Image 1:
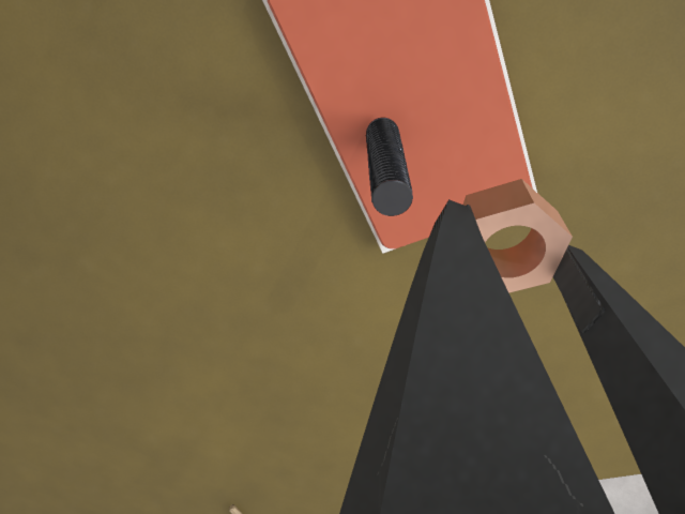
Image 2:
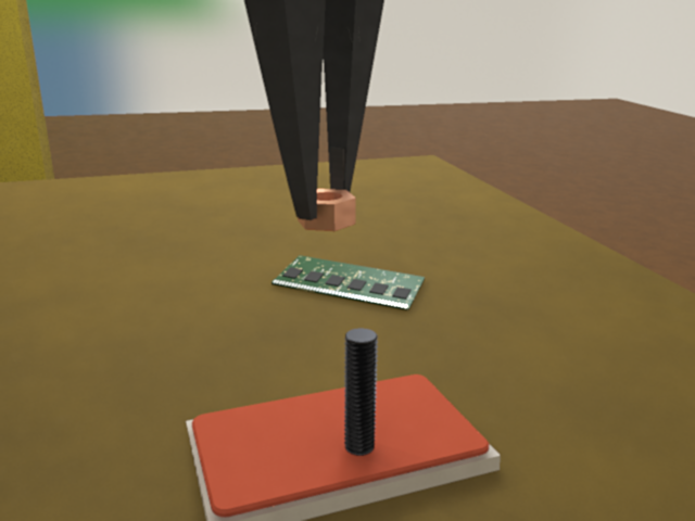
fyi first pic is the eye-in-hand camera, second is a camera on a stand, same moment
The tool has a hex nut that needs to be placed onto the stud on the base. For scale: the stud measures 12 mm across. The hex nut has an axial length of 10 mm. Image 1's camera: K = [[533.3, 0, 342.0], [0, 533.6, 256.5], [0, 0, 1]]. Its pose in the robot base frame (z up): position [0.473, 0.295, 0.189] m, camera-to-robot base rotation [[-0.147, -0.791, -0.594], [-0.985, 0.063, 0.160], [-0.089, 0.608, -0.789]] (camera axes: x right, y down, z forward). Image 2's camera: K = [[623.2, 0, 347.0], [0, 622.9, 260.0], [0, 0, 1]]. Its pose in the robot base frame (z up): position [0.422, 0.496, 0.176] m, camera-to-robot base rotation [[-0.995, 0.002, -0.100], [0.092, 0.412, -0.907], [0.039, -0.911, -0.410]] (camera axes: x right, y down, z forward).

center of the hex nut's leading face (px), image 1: (502,225)
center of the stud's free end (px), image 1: (392,199)
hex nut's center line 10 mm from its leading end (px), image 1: (513,251)
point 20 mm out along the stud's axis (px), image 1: (398,238)
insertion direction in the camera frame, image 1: [0.00, -0.58, 0.81]
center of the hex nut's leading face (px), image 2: (326,222)
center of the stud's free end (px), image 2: (361,334)
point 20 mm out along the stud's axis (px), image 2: (362,283)
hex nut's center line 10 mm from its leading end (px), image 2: (325,196)
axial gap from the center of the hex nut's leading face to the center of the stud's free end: 36.1 mm
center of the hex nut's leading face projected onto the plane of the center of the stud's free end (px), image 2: (326,311)
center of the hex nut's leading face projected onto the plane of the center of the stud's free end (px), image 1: (469,152)
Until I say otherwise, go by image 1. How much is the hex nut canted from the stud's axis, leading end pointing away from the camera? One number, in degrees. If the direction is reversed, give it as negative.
2
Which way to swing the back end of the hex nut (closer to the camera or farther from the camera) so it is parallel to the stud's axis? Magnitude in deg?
farther, 2°
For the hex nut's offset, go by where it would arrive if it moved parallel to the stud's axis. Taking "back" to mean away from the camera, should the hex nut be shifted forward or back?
back
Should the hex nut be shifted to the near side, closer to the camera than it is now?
No
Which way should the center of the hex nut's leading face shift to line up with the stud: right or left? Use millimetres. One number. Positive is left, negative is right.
23.1
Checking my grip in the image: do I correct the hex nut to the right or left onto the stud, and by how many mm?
Left, 23.1 mm
